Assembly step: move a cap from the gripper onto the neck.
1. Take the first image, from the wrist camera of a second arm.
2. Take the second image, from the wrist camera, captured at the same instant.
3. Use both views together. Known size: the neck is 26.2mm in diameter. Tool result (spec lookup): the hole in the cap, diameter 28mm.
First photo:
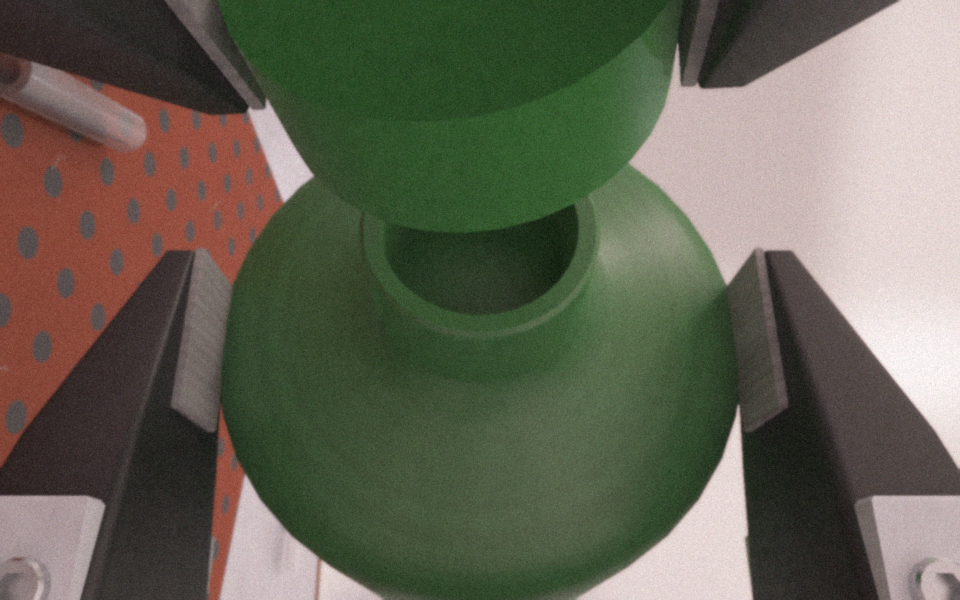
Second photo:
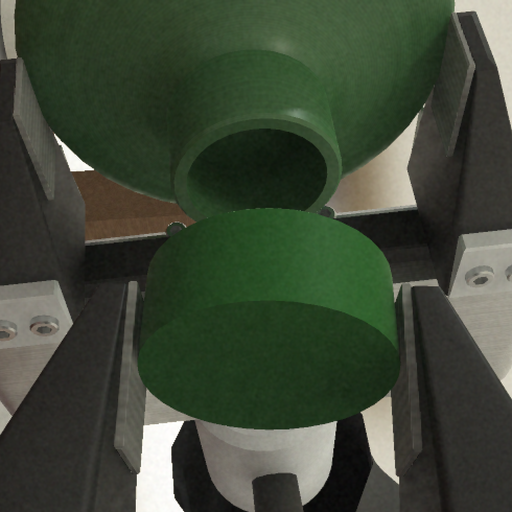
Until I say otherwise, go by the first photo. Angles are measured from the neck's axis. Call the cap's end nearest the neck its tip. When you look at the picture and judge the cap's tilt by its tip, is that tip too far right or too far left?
The tip is too far right.

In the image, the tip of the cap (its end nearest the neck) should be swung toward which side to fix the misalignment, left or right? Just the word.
left

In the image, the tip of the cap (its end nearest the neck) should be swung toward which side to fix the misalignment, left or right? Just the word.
left

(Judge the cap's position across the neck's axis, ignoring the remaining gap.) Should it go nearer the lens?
Yes

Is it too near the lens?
No
